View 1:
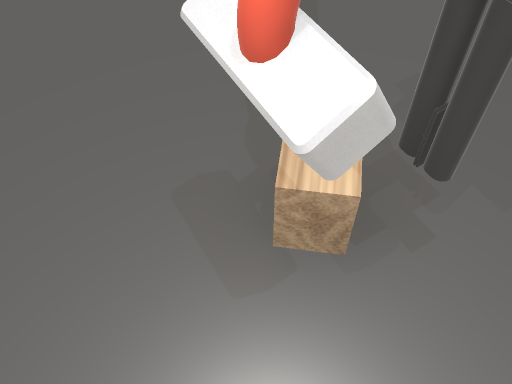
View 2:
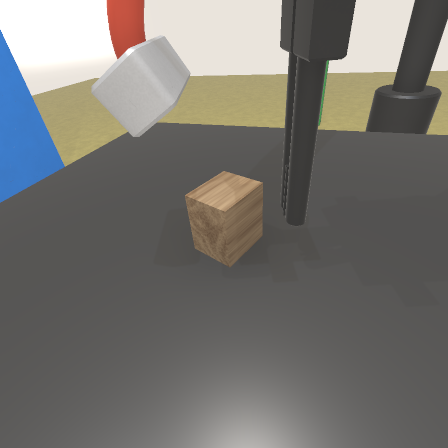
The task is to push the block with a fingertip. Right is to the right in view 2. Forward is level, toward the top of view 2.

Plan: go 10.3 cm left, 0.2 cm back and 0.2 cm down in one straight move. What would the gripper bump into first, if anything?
The block
